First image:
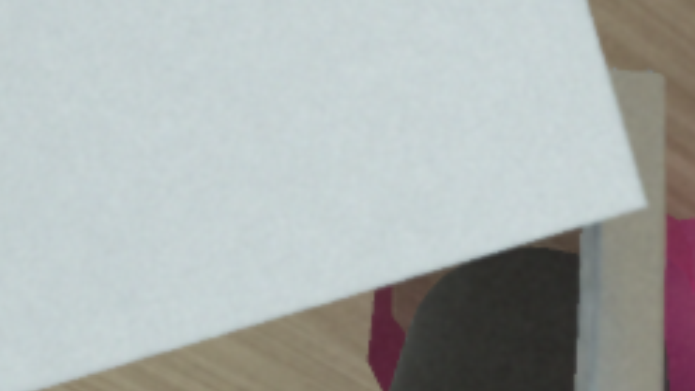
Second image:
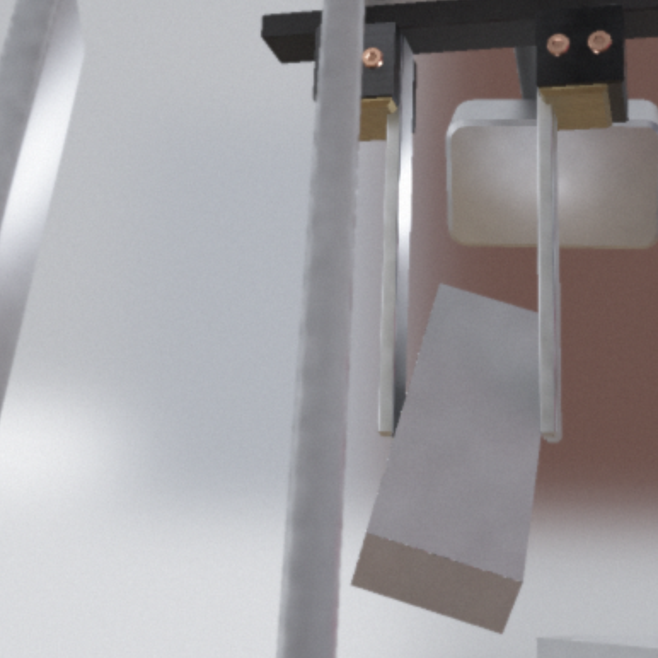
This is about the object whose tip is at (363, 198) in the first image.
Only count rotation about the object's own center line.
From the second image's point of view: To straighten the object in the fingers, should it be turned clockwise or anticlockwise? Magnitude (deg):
21° anticlockwise
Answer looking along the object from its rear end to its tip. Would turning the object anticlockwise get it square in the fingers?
No
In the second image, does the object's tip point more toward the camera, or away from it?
Toward
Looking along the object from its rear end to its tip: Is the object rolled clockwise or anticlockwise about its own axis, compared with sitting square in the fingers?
Anticlockwise
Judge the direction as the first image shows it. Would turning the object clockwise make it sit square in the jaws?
Yes
